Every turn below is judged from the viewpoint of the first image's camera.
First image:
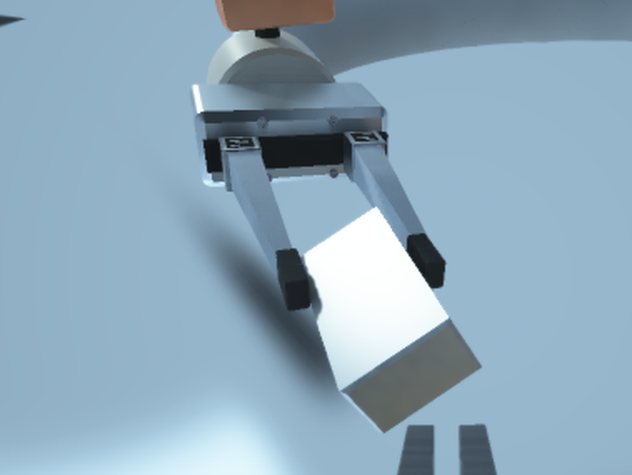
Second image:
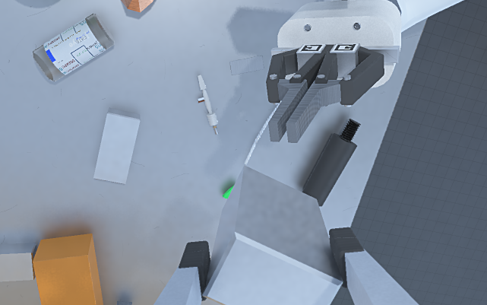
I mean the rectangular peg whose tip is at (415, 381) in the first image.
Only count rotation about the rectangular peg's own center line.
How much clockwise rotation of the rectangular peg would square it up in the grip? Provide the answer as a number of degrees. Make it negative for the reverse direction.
32
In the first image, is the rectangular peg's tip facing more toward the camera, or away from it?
toward
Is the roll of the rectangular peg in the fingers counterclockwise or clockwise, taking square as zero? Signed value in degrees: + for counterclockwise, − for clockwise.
32
